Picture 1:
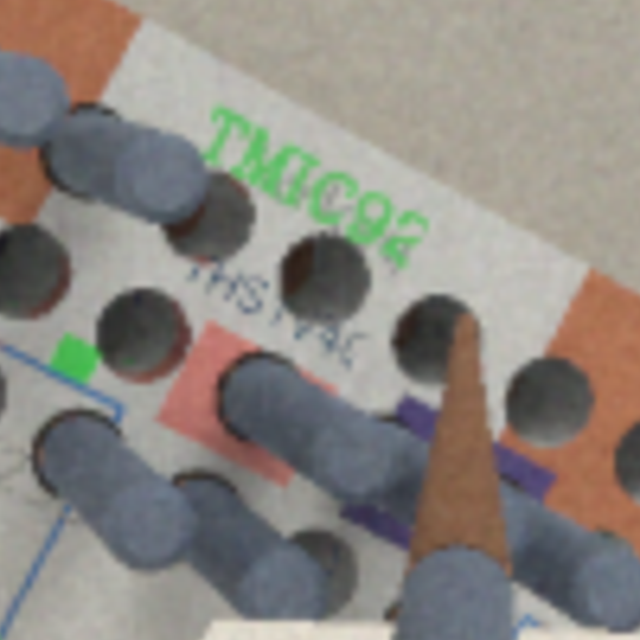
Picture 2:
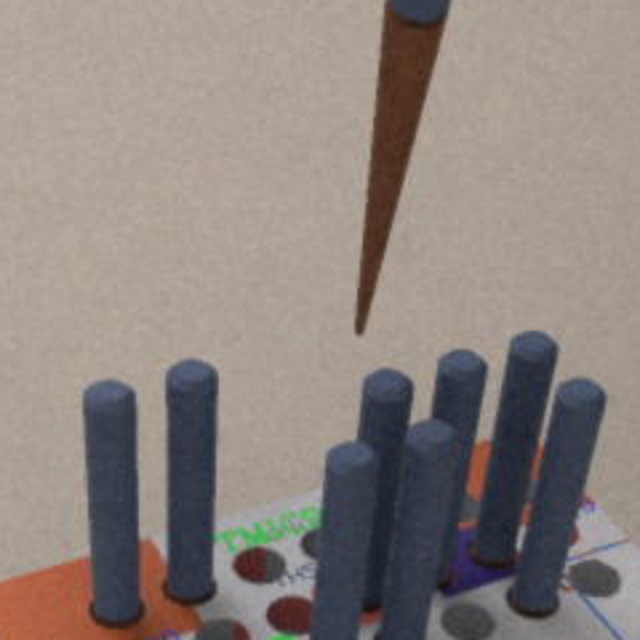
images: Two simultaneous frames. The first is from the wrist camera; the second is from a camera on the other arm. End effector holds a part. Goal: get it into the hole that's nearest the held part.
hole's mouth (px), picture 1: (324, 279)
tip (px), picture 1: (466, 322)
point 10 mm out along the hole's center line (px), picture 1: (350, 290)
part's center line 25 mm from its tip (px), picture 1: (462, 437)
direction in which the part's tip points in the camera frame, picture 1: [-0.01, -0.31, 0.95]
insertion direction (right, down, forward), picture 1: [-0.27, -0.12, 0.96]
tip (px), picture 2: (358, 331)
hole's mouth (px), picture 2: (326, 545)
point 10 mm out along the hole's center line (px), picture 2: (332, 492)
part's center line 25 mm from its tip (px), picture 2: (382, 197)
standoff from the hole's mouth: 35.3 mm
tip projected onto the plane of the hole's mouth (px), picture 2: (337, 534)
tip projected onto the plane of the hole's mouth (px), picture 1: (358, 279)
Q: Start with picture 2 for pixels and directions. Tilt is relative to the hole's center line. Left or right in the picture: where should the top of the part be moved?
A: Left
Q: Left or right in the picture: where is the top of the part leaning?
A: Right
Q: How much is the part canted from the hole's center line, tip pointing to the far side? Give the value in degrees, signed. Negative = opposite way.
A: 18
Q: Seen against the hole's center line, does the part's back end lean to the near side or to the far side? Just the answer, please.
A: near side
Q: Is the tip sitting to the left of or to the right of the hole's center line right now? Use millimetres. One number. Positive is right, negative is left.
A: 1.4
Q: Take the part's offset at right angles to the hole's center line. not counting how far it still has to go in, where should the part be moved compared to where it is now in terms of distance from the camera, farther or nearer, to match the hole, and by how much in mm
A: nearer, 2.4 mm
